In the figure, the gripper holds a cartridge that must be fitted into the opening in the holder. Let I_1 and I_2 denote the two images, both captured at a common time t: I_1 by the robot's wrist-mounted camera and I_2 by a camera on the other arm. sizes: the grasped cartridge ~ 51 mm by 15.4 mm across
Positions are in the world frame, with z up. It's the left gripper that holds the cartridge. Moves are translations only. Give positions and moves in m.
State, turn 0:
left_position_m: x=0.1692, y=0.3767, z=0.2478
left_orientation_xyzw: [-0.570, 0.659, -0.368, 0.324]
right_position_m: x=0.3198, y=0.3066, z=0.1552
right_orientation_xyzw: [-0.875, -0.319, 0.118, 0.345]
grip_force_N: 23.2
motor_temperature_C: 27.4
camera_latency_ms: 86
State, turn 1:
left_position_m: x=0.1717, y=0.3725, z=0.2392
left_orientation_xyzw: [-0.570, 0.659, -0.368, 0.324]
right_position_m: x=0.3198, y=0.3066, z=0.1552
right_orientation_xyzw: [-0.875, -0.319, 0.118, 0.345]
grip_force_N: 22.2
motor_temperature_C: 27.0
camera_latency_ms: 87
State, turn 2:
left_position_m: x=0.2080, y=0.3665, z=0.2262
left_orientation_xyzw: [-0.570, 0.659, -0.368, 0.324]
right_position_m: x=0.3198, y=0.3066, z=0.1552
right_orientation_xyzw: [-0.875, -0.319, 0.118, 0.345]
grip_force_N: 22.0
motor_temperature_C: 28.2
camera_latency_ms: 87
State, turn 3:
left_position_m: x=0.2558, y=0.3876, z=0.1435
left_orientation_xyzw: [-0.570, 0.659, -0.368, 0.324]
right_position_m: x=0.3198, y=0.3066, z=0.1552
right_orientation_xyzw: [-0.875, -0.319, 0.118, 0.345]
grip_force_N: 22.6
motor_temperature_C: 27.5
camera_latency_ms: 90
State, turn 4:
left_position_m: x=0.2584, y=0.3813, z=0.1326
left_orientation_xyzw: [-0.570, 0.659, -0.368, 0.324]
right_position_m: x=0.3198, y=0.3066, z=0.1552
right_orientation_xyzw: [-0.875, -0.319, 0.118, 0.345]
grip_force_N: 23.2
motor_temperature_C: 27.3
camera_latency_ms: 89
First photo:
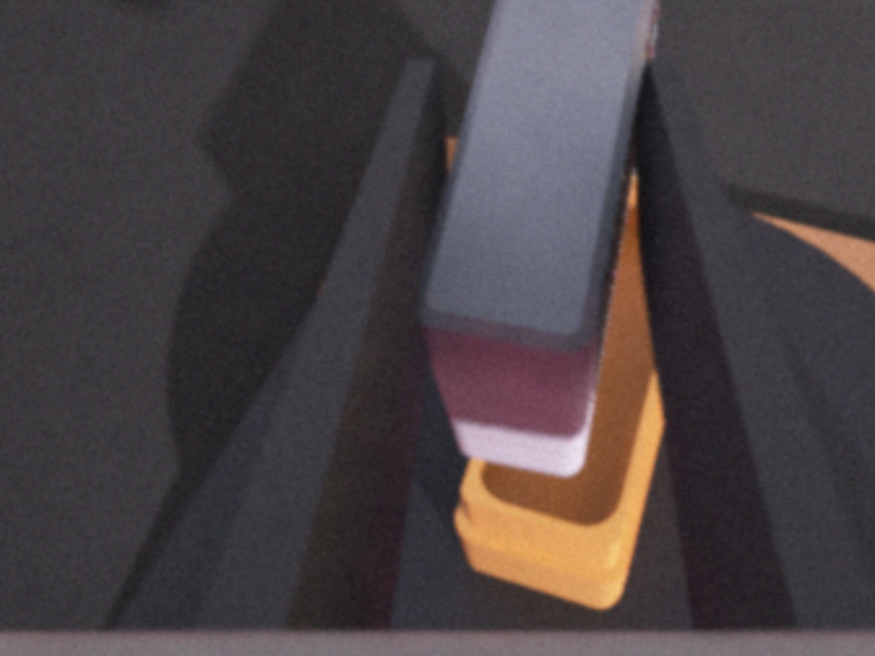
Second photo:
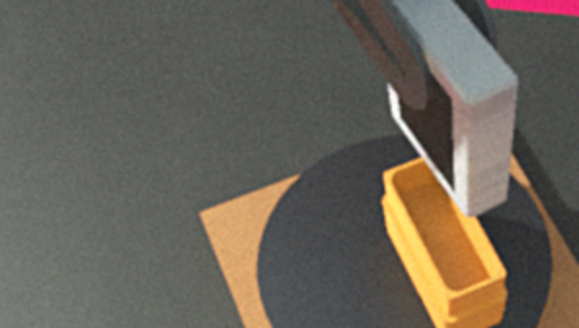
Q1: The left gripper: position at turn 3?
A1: x=0.2558, y=0.3876, z=0.1435
